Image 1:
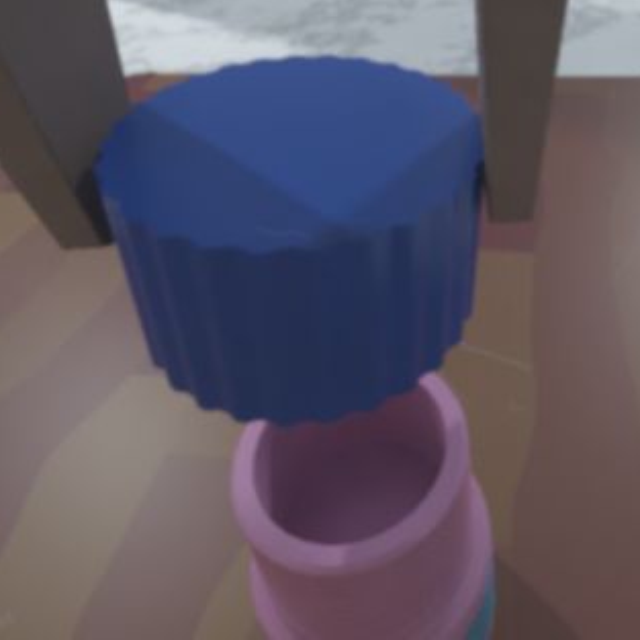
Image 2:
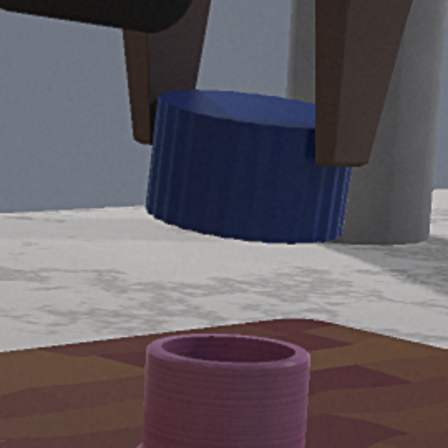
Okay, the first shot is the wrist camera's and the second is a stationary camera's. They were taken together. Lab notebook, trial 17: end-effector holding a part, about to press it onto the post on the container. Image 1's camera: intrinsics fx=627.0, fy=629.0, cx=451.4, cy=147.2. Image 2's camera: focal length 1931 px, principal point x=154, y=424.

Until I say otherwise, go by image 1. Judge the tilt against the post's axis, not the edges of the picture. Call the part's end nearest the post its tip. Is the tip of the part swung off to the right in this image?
No.
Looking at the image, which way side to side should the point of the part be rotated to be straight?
Right
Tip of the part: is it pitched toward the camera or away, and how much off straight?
Away, 2.9°
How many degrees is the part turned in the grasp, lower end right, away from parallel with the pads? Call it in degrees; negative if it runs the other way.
-6.0
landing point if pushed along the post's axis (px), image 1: x=346, y=415
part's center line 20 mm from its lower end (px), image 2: x=257, y=113
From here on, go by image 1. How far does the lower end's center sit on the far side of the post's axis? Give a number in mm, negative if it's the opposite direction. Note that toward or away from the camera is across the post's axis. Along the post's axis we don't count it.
4
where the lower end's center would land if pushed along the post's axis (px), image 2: x=236, y=345
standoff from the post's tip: 24 mm
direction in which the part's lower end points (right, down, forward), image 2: [-0.11, 0.94, 0.31]
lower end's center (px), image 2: x=243, y=219
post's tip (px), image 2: x=228, y=348
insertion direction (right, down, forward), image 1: [0.06, 0.86, 0.51]
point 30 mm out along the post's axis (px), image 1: x=310, y=268
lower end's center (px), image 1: x=316, y=284
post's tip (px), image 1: x=350, y=443
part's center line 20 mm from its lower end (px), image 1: x=303, y=137
